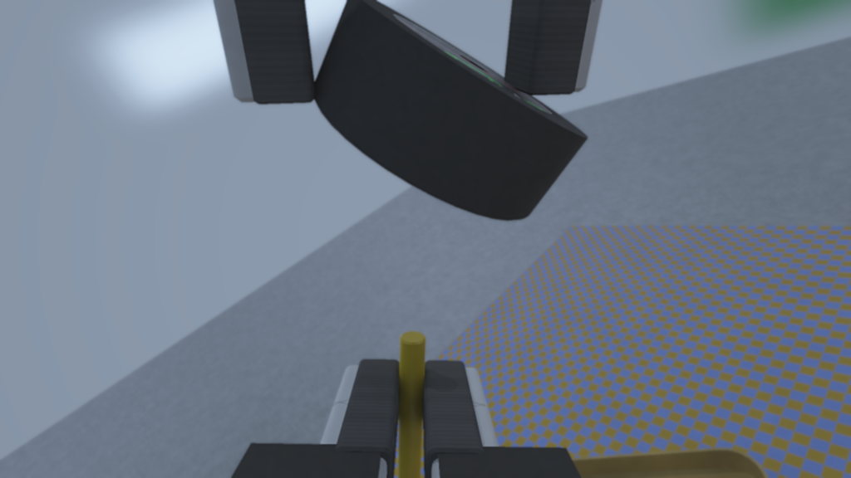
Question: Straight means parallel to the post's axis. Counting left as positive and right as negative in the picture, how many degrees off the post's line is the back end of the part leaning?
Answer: -27°
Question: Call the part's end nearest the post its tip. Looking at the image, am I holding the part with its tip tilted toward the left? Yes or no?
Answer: Yes
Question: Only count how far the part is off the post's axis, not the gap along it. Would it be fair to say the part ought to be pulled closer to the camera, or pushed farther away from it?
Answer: pulled
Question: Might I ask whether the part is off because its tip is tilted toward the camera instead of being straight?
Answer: No
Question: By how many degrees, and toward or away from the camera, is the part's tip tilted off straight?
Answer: 14 degrees, away from the camera.
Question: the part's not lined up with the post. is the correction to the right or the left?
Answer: to the left
